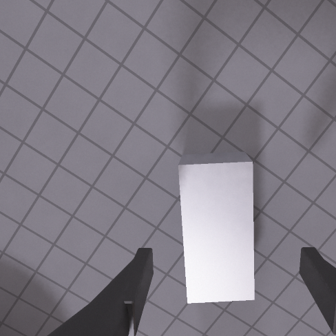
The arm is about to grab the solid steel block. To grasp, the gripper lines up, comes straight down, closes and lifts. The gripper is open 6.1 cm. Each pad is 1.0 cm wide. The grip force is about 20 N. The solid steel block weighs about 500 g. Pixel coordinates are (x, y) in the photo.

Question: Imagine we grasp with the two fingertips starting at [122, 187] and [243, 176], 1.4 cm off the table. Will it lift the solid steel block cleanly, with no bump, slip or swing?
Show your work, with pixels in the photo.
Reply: Way in: a finger hits the solid steel block at [252, 169].
Answer: No.
